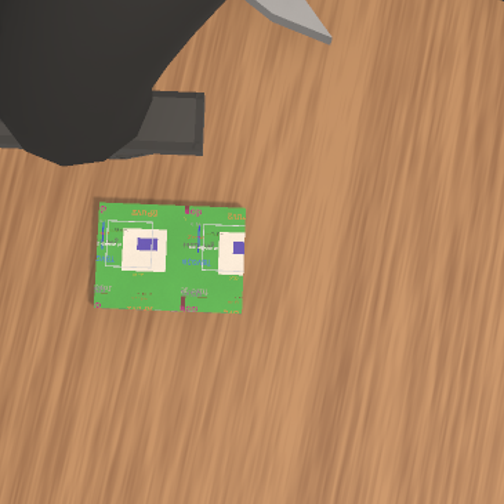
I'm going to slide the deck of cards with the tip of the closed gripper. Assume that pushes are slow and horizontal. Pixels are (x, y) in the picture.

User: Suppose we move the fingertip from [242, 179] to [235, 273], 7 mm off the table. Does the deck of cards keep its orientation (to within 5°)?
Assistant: No.
